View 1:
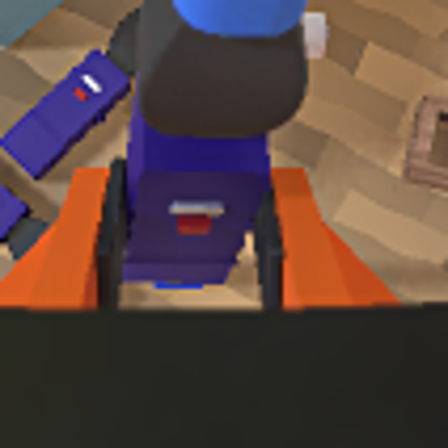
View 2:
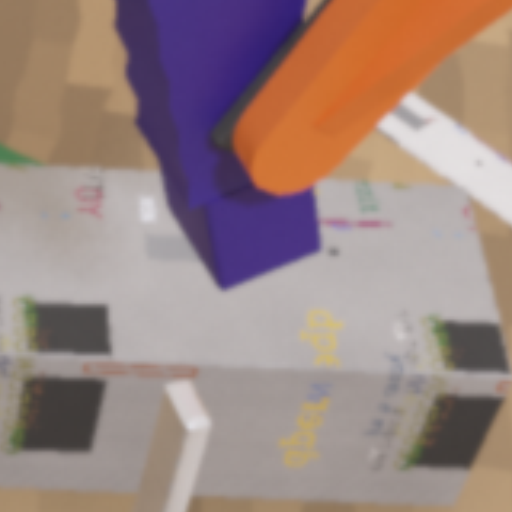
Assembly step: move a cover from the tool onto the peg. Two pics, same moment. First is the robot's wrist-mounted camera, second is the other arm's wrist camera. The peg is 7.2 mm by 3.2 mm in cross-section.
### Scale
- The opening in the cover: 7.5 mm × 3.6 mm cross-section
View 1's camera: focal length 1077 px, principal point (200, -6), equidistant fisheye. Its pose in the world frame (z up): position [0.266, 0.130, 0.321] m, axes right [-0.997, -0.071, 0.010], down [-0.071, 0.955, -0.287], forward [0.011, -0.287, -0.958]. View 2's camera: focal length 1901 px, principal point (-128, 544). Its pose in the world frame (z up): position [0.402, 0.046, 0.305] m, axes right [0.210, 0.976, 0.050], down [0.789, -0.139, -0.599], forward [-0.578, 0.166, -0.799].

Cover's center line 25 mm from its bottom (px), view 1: (190, 174)
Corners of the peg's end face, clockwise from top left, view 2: (171, 382), (187, 379), (207, 417), (191, 420)

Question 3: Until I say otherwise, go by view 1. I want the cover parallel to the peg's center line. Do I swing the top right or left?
Left

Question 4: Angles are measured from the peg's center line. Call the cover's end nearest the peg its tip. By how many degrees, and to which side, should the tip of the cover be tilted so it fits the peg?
6° to the right
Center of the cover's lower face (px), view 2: (243, 228)
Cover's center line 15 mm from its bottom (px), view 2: (224, 119)
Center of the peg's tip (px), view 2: (189, 399)

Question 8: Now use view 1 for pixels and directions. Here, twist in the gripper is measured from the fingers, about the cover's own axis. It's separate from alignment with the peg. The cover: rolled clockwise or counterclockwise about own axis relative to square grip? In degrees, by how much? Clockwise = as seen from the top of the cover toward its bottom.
1° counterclockwise
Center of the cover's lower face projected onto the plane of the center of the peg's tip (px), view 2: (196, 392)
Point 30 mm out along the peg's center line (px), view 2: (243, 207)
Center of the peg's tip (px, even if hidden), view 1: (169, 247)
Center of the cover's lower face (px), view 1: (171, 246)

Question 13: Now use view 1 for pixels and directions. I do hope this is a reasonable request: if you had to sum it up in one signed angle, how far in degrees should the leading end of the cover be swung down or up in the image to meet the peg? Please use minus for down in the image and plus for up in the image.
+17°

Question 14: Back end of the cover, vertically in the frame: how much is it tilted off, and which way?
17°, up

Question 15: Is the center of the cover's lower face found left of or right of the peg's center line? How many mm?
1 mm right

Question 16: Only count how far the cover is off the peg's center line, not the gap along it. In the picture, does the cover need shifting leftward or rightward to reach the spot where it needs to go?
It needs shifting leftward.
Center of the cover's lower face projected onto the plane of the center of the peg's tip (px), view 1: (174, 254)

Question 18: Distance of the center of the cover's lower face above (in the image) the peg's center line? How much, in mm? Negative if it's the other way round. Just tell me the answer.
-1

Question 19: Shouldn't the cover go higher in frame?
Yes

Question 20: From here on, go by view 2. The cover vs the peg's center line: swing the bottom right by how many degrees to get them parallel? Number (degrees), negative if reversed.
-18

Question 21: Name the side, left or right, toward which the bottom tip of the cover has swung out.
right
